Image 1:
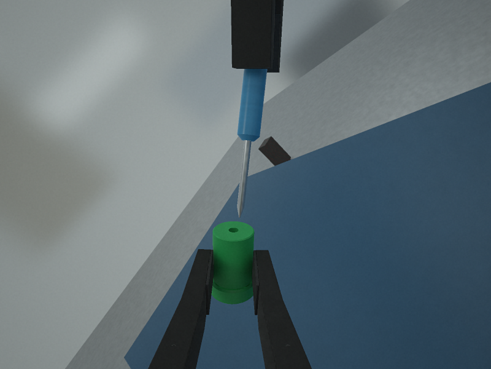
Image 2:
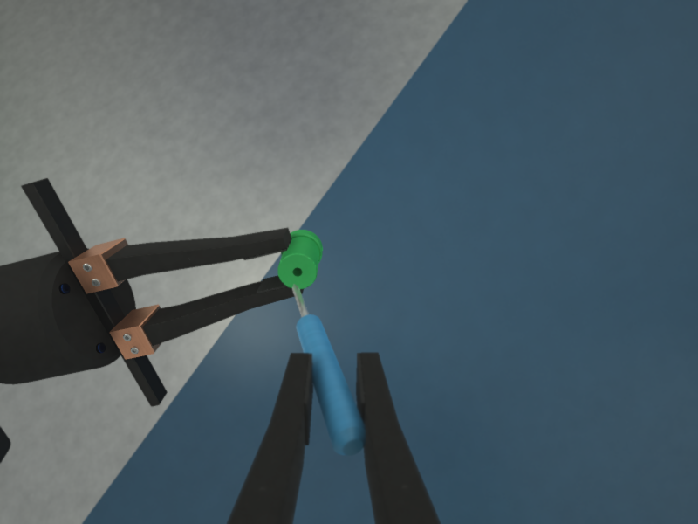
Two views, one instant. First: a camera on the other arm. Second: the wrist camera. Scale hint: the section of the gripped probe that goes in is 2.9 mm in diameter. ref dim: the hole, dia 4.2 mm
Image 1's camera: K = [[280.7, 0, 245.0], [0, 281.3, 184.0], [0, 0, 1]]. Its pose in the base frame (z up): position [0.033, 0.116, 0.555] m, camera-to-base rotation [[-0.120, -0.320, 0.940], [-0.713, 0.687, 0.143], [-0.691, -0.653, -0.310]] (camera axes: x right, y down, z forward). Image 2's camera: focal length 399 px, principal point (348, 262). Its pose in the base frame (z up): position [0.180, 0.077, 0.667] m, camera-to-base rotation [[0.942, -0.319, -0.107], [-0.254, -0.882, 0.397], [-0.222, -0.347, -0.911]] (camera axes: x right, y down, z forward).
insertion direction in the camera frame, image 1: [-0.03, 0.95, 0.32]
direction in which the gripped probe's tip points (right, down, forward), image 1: [-0.11, 0.99, 0.08]
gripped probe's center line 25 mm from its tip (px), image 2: (304, 313)
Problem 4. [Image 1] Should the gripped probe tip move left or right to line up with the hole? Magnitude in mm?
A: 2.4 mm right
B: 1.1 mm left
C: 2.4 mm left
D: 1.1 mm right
C
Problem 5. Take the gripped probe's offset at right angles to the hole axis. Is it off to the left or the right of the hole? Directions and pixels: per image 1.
right
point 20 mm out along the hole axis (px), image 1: (234, 184)
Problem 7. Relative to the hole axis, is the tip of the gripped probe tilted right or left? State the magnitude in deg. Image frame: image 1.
left, 5°
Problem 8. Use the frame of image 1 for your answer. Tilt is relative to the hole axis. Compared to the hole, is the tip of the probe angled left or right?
Left.
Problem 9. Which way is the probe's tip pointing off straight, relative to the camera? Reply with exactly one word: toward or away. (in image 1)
toward
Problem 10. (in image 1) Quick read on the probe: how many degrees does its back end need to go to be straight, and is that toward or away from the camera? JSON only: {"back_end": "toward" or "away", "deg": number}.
{"back_end": "toward", "deg": 14}
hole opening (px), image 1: (233, 230)
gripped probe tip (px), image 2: (293, 284)
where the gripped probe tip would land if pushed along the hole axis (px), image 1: (239, 232)
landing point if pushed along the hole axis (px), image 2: (295, 277)
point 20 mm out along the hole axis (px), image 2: (292, 292)
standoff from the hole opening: 6.5 mm
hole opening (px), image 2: (297, 272)
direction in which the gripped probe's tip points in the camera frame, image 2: [-0.28, -0.40, 0.87]
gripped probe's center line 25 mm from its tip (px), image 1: (246, 156)
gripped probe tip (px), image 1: (239, 217)
